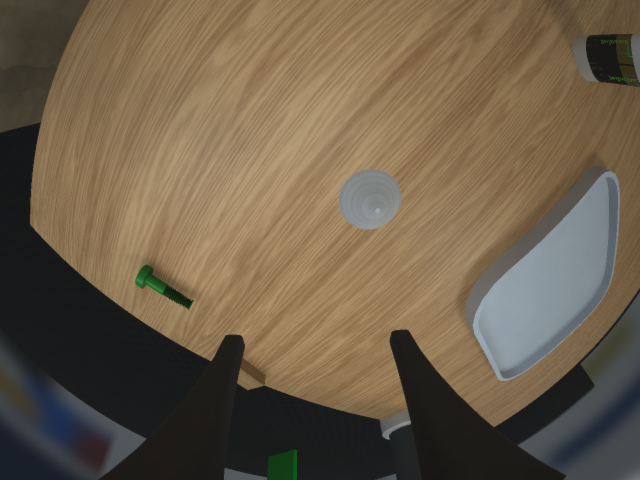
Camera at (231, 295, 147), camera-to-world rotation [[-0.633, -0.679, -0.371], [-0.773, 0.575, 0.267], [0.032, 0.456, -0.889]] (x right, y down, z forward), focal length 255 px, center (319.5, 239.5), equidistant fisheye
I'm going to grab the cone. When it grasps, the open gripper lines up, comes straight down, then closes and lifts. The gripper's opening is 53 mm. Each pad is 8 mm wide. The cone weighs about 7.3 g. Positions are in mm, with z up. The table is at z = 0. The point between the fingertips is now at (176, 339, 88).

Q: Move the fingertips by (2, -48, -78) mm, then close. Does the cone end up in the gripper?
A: No

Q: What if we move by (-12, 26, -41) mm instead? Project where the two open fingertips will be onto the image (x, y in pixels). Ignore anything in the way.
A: (244, 313) and (341, 312)

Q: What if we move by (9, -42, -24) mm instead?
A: (317, 227) and (450, 225)

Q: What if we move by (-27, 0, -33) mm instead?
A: (297, 319) and (400, 313)

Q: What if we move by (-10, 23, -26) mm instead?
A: (239, 329) and (346, 328)

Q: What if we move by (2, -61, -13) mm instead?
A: (377, 222) and (504, 221)

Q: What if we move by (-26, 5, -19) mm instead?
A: (286, 342) and (397, 336)

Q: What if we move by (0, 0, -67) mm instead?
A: (268, 250) and (360, 247)

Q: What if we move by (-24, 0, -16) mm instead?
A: (290, 340) and (405, 333)
